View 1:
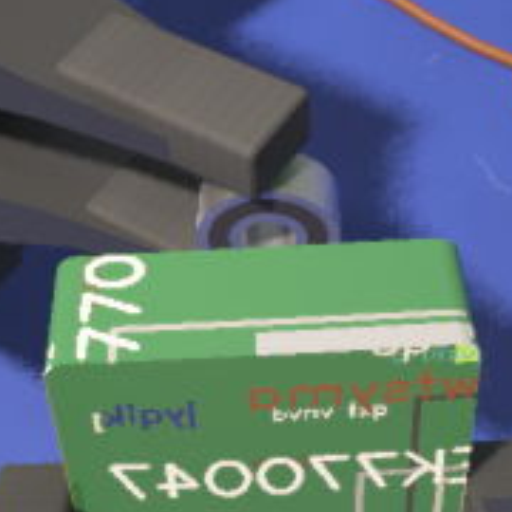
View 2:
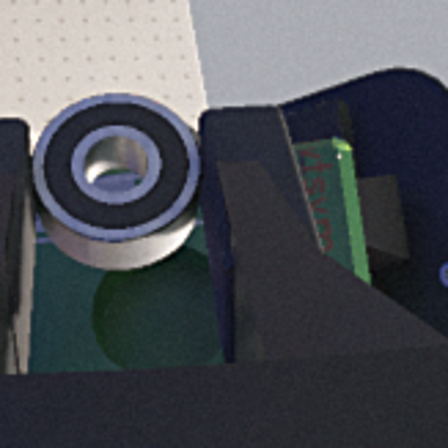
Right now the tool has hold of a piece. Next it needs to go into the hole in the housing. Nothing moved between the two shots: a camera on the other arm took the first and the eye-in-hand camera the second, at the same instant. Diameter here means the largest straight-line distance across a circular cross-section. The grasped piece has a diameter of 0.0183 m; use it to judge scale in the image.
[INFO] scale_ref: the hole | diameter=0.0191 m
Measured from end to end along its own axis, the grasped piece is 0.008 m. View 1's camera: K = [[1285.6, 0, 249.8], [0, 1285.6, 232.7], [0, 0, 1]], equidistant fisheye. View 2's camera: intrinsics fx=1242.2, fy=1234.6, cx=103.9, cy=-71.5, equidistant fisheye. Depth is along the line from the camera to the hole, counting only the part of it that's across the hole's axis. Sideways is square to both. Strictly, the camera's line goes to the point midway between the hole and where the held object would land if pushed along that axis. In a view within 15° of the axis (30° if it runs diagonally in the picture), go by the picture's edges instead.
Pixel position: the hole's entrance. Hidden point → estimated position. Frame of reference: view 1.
(238, 423)
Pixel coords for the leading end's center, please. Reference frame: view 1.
(268, 238)
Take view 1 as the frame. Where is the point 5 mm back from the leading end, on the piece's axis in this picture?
(269, 208)
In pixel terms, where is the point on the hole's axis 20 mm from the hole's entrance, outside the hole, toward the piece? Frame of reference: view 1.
(235, 298)
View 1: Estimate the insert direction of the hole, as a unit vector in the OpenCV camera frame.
[0.03, 0.65, -0.76]
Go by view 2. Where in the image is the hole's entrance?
(162, 310)
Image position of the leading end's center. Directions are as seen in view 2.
(117, 194)
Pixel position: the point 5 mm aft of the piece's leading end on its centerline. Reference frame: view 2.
(116, 174)
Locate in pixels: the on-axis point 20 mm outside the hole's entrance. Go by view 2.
(135, 262)
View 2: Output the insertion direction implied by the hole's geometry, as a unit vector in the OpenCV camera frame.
[0.20, 0.56, 0.81]
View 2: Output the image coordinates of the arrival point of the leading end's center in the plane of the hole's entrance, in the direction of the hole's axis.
(161, 278)
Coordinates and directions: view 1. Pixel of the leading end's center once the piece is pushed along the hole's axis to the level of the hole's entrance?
(278, 419)
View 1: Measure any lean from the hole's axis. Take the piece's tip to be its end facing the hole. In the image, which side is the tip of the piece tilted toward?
Left
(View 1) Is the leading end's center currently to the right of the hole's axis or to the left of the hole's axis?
right
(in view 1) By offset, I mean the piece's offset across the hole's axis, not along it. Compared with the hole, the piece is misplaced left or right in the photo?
Right
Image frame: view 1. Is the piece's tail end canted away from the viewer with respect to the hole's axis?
no
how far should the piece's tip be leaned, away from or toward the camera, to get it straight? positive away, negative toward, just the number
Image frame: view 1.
-10°
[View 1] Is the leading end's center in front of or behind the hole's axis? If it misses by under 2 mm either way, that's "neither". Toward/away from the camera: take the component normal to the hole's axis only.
neither
